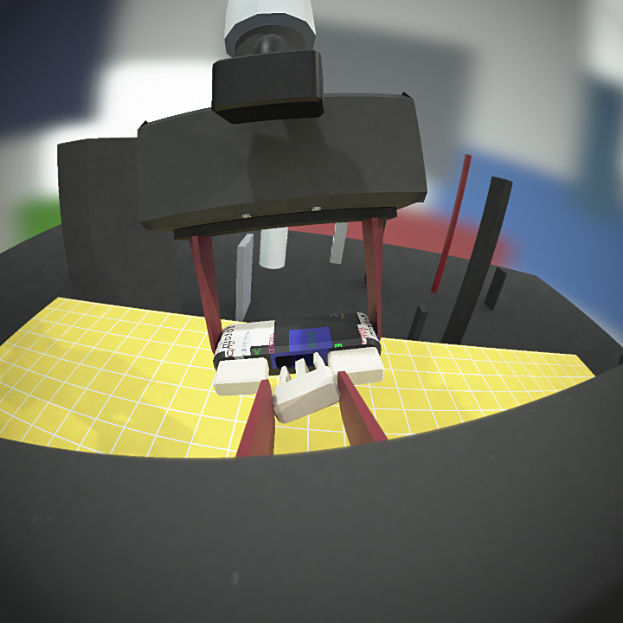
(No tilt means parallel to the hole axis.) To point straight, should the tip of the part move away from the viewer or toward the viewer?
toward
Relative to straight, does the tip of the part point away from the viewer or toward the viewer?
away
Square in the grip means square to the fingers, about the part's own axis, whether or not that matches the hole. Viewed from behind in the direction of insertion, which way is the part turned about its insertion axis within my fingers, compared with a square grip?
Anticlockwise
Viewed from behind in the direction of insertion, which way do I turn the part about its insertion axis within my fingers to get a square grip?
Clockwise
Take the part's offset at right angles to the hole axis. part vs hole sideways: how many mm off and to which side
2.2 mm, right
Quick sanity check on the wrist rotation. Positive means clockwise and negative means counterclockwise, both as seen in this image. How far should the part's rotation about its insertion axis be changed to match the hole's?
18°
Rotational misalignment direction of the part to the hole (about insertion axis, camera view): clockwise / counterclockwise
counterclockwise
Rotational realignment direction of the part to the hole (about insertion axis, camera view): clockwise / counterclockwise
clockwise
